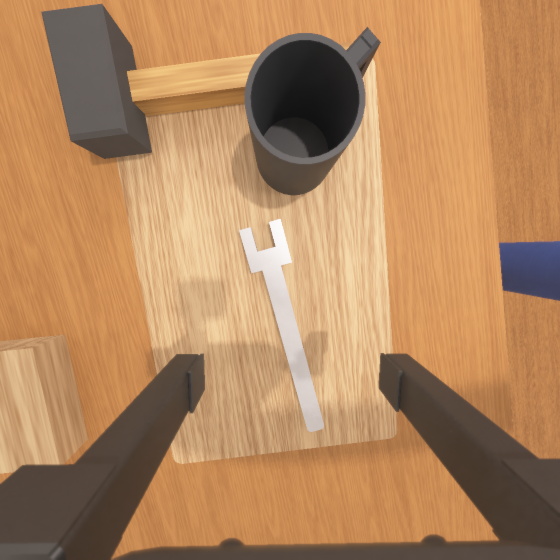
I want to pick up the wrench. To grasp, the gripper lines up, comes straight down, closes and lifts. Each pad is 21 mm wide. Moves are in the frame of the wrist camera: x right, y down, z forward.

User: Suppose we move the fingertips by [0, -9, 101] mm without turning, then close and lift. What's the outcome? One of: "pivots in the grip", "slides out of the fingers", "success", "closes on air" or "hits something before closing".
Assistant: success

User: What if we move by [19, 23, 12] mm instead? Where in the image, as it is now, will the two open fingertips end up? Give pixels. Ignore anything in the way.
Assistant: [243, 402] and [403, 401]

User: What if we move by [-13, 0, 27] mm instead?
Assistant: [197, 355] and [343, 355]
